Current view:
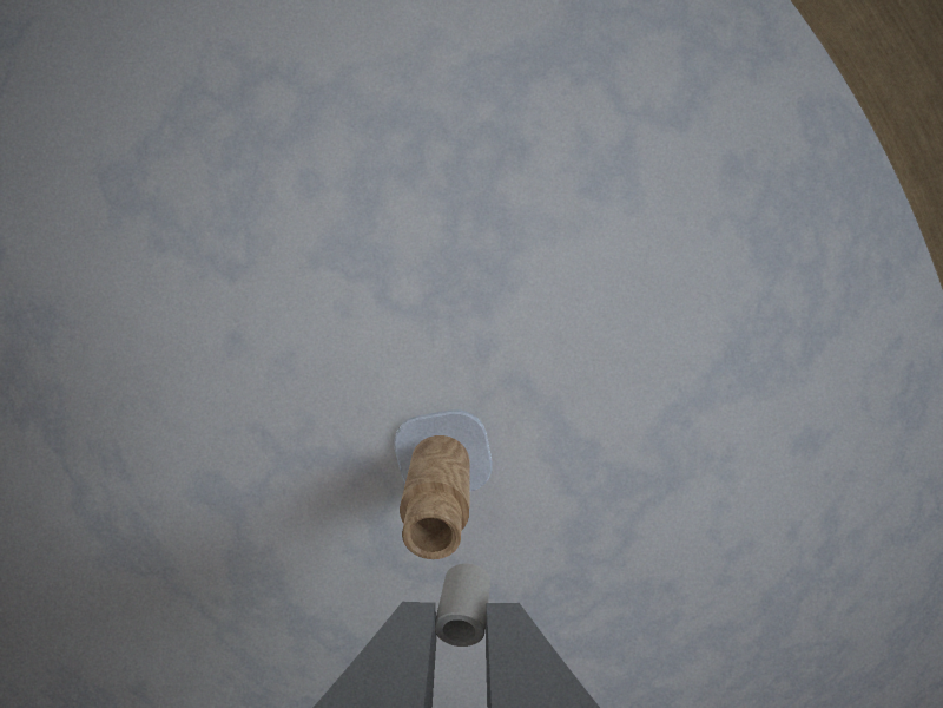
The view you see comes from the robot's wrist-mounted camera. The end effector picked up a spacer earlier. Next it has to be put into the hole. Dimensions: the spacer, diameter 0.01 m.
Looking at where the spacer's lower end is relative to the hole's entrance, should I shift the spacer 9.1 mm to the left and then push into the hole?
Not yet. Tilt the spacer's back end 6° to the right, pivoting on its leading end. Then make that move, and slide it straight in.
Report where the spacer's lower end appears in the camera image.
[467, 580]
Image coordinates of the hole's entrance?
[431, 537]
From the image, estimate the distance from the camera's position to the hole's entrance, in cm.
13.0 cm
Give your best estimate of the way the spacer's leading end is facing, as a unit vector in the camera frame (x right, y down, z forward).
[0.10, -0.26, 0.96]
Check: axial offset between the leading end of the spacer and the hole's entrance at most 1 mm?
No
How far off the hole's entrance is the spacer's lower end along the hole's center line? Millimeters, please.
16.4 mm
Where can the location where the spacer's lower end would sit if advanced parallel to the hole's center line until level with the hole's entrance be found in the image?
[468, 539]
